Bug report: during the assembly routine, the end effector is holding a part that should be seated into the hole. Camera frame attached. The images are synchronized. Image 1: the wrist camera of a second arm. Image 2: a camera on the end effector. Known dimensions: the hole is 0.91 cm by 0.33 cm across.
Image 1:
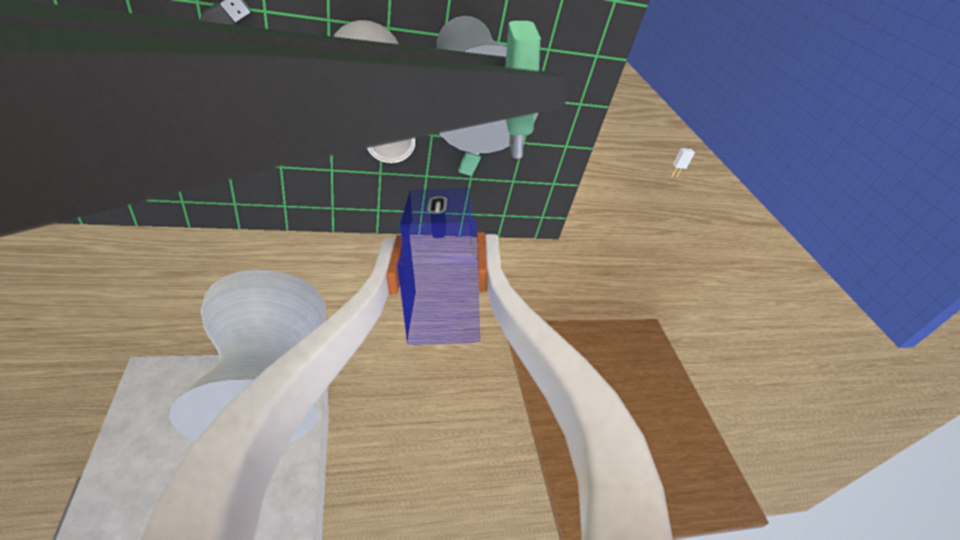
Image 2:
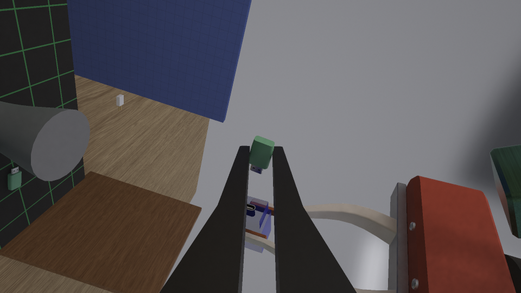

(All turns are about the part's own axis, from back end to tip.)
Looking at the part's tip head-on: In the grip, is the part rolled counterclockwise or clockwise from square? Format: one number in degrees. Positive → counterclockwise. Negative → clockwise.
18
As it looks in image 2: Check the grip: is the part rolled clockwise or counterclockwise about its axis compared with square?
clockwise
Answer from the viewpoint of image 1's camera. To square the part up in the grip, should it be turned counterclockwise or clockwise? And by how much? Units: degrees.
18° counterclockwise
